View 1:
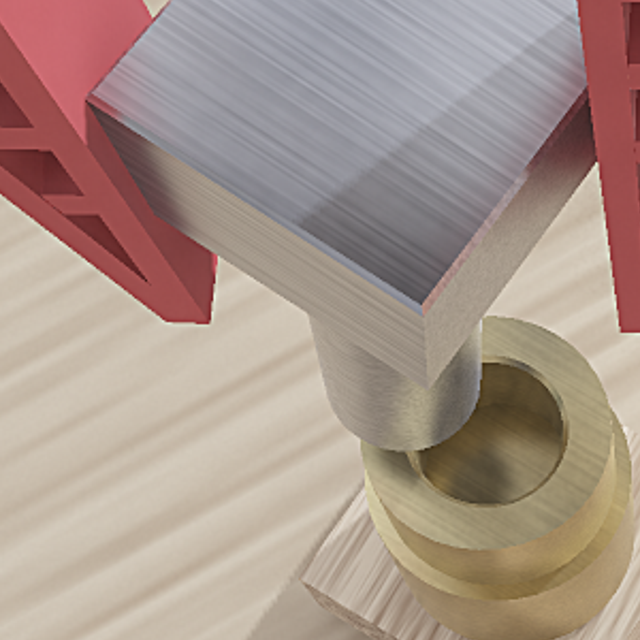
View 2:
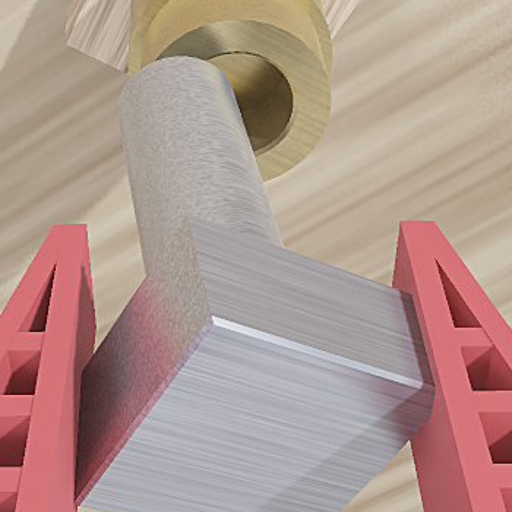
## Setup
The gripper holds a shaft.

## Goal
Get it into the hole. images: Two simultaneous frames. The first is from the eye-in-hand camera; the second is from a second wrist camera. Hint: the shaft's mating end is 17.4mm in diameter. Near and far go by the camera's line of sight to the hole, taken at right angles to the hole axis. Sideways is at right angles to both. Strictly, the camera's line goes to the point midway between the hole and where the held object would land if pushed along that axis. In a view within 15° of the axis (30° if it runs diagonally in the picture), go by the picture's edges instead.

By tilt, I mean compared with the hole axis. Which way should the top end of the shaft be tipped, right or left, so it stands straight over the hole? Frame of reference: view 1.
It should be tipped left.
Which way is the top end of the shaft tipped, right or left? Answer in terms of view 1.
It's tipped right.
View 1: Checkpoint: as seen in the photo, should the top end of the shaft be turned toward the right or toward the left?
left
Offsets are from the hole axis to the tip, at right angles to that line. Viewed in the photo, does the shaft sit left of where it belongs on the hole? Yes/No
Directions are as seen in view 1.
Yes
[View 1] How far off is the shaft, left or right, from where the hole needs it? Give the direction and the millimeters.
7.1 mm left
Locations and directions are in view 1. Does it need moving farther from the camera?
No.
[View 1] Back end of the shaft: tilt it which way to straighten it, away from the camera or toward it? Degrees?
Away from the camera, 5°
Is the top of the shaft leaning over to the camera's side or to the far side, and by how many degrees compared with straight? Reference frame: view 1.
To the camera's side, 5 degrees.
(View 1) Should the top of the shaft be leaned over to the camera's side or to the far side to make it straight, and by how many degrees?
To the far side, 5 degrees.
